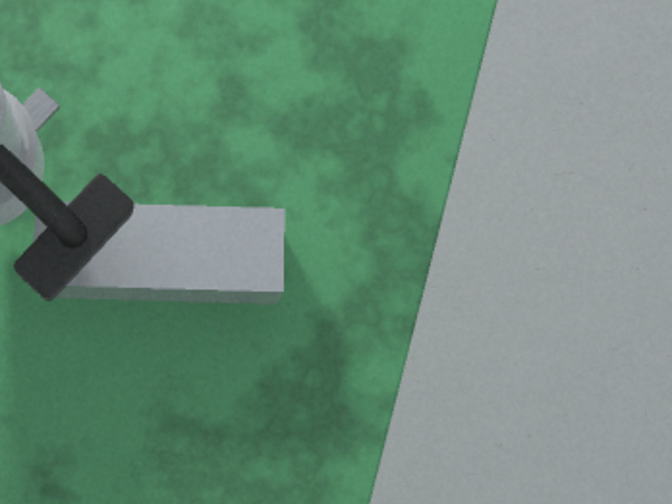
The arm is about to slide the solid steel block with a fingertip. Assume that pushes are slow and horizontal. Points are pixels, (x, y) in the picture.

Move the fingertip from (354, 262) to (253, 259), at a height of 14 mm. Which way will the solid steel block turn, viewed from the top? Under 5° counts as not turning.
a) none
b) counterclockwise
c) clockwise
a
